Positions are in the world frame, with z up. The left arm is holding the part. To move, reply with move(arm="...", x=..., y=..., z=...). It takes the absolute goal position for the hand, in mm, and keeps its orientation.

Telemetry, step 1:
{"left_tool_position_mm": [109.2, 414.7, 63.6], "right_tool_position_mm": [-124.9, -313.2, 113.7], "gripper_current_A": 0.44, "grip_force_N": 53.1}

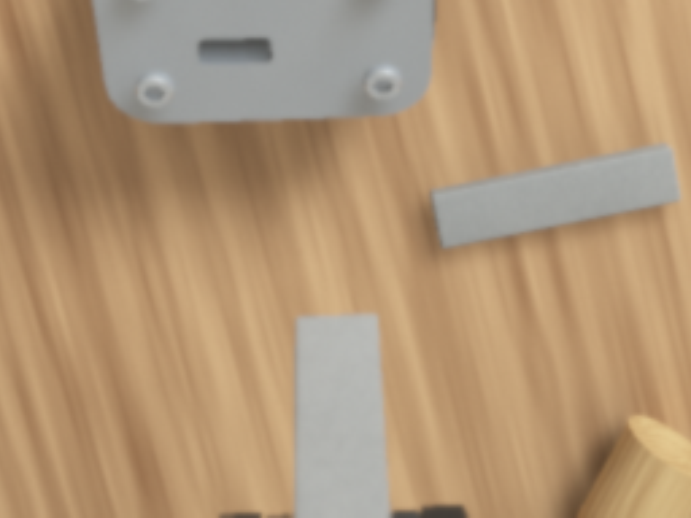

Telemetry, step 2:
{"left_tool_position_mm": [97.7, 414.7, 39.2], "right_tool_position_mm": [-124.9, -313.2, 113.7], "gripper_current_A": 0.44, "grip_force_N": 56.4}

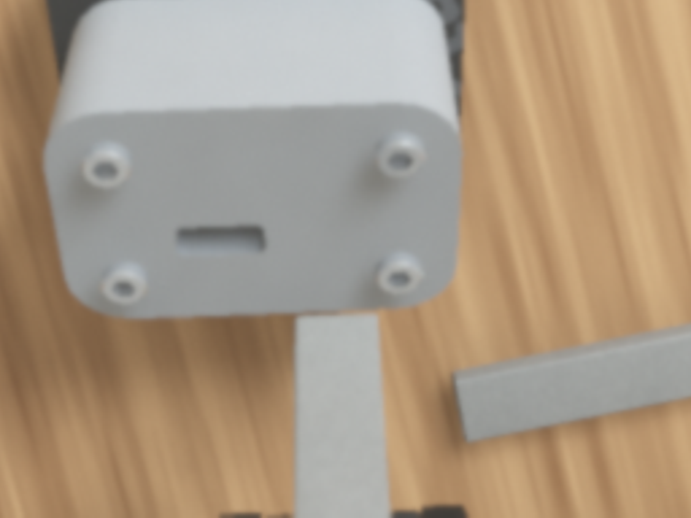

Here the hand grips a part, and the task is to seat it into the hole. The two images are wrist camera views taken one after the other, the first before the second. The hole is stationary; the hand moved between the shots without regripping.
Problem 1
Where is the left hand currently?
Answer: [97.7, 414.7, 39.2]
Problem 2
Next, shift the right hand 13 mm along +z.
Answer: move(arm="right", x=-124.9, y=-313.2, z=126.7)
